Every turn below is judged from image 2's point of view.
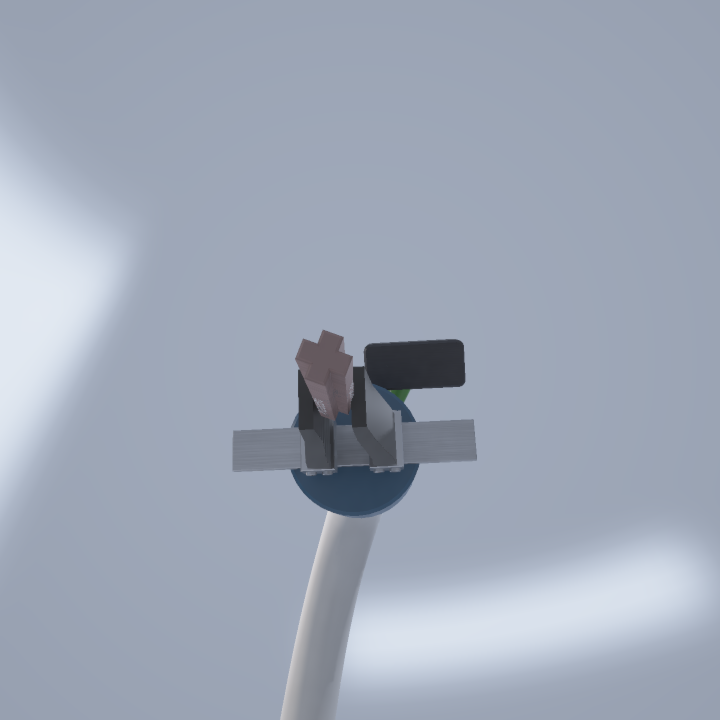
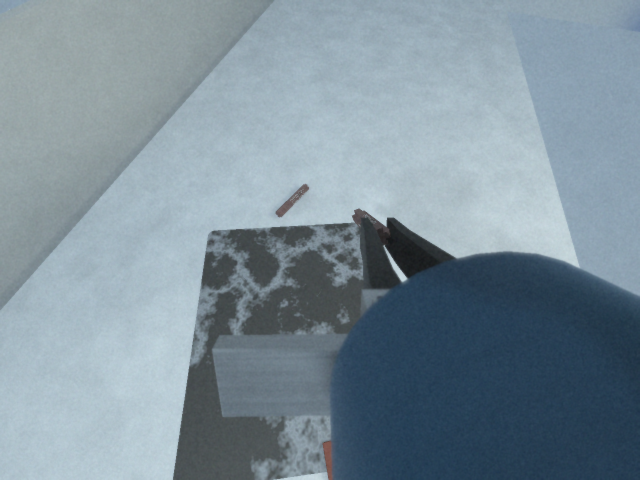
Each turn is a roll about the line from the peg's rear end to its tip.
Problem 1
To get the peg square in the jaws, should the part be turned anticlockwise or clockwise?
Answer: clockwise
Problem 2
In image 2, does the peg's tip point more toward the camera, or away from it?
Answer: away
